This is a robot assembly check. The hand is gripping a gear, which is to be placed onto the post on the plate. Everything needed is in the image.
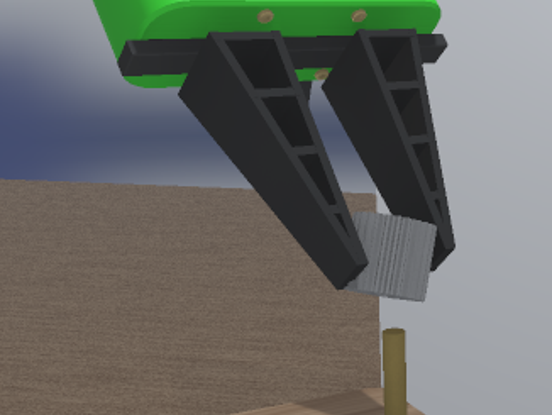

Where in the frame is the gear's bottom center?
(382, 295)
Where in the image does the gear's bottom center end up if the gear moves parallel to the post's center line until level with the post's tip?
(383, 334)
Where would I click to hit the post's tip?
(393, 331)
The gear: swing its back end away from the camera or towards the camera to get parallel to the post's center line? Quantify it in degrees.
18° towards
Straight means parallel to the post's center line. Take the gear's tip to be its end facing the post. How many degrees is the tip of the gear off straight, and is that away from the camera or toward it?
18°, toward the camera
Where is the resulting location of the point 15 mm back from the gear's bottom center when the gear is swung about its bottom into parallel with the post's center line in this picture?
(381, 247)
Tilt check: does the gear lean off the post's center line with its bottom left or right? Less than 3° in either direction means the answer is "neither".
Left
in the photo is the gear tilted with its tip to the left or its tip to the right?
left
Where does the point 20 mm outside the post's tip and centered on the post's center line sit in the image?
(392, 269)
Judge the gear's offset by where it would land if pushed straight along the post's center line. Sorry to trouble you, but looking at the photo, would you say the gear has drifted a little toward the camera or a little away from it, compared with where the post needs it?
toward
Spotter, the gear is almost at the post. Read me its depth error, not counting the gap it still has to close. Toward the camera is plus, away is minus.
+3.1 mm
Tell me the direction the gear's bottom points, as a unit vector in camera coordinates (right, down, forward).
[-0.15, 0.98, -0.12]
